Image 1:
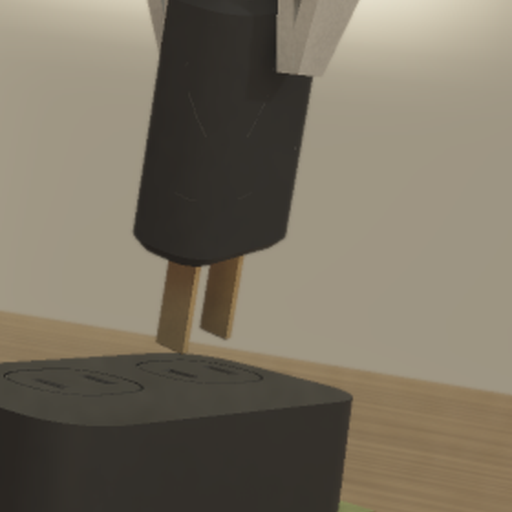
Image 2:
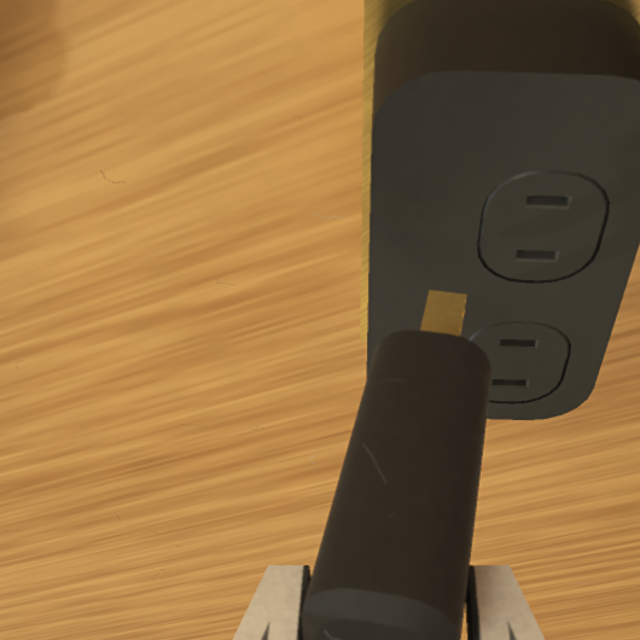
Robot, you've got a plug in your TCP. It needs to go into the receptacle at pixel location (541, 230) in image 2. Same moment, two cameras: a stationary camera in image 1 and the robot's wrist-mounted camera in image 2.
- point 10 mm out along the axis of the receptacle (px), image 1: [81, 326]
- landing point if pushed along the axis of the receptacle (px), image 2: [444, 281]
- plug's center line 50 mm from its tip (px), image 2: [398, 569]
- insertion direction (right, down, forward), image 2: [0.01, -0.71, 0.70]

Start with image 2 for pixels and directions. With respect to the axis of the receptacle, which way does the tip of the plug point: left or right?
right

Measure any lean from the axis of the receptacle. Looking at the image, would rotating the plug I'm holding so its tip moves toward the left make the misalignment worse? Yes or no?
No
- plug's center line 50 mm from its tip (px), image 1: [235, 77]
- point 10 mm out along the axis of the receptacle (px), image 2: [548, 272]
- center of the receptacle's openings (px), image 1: [74, 381]
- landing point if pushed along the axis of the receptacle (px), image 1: [186, 395]

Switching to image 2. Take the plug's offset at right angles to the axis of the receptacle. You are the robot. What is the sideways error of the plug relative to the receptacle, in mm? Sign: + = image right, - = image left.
-17.7 mm

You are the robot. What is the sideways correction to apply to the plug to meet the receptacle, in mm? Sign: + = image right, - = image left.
+17.7 mm
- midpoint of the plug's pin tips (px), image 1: [193, 341]

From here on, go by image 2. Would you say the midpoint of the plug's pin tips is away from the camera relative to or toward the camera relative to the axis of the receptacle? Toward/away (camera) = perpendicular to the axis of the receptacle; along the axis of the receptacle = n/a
away

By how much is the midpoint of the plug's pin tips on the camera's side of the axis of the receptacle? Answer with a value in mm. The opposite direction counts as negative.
-10.4
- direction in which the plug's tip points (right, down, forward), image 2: [0.17, -0.57, 0.80]
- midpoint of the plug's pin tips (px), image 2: [445, 323]

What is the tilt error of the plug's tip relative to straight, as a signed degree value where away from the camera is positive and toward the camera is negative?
+11°

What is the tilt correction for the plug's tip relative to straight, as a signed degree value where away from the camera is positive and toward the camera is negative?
-11°
